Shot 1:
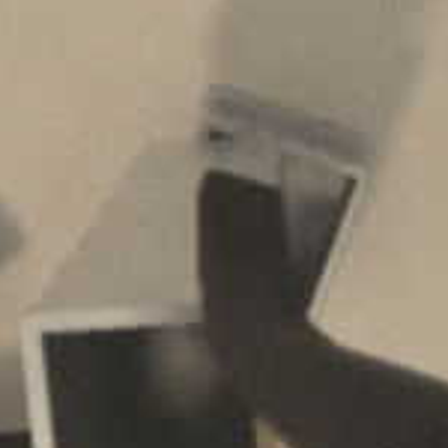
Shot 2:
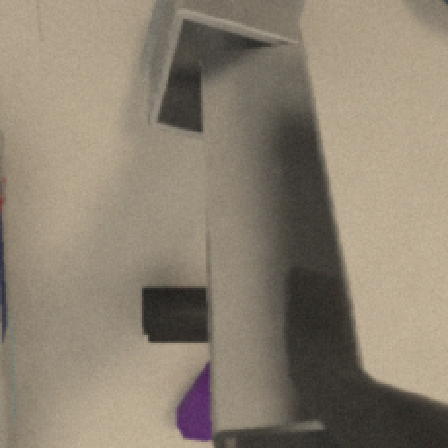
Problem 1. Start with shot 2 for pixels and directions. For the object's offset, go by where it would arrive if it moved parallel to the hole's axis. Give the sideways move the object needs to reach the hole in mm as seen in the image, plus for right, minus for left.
-6.2 mm

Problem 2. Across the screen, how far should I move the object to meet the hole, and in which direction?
6.2 mm to the left

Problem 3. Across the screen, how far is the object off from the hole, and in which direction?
6.2 mm to the right

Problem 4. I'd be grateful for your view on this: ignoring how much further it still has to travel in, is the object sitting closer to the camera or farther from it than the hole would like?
farther

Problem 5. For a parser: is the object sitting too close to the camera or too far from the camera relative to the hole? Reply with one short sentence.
It is too far from the camera.

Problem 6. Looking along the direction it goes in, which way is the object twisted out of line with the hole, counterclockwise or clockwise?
It's twisted 23° counterclockwise out of line.

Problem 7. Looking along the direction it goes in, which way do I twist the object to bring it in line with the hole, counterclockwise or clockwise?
Twist it 23° clockwise.

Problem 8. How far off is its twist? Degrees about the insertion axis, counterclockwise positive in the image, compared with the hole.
+23

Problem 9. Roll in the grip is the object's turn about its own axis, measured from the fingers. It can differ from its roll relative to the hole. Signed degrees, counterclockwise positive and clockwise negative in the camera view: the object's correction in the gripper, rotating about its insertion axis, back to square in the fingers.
-24°
